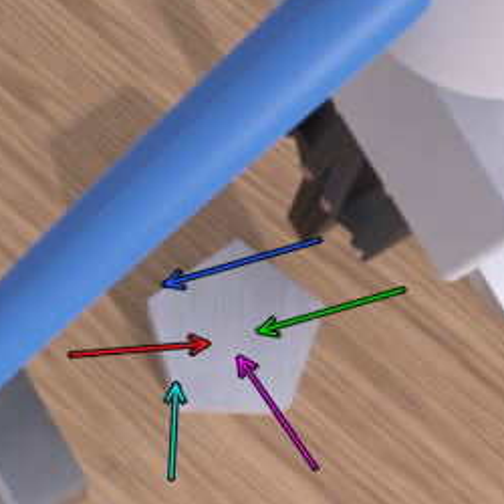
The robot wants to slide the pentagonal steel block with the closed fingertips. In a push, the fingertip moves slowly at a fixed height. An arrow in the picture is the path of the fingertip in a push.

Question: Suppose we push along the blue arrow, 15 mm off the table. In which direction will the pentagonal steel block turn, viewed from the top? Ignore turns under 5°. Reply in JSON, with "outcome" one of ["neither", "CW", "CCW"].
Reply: {"outcome": "CCW"}
